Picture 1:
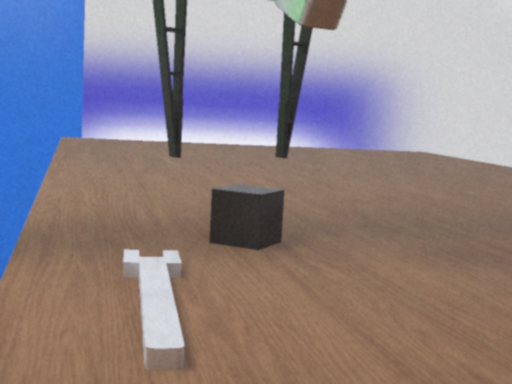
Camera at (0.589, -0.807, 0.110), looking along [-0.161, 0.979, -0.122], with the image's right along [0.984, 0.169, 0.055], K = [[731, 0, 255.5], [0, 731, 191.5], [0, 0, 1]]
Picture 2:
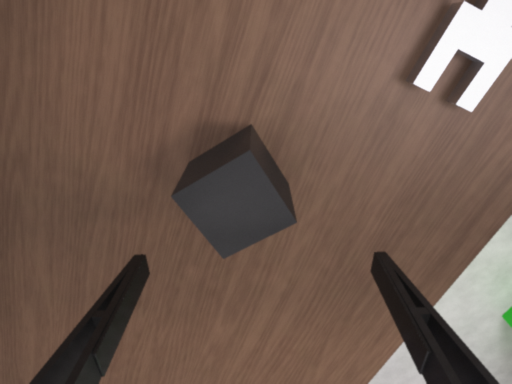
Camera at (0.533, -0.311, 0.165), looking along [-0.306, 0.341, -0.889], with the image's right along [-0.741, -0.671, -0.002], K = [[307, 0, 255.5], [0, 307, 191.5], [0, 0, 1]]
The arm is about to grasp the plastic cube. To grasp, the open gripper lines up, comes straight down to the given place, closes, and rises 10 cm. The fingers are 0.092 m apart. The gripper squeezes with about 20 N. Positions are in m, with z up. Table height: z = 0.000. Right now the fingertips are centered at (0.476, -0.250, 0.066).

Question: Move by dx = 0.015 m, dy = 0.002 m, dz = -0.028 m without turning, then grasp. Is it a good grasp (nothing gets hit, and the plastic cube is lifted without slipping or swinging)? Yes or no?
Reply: Yes

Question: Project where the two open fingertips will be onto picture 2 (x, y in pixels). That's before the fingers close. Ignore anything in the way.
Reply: (138, 211) and (329, 208)

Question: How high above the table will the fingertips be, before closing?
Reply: 0.037 m

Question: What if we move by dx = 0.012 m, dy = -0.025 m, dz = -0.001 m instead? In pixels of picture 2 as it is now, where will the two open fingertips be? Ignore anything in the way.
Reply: (157, 205) and (404, 202)

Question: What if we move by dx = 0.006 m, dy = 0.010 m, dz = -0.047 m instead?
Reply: (156, 211) and (322, 209)
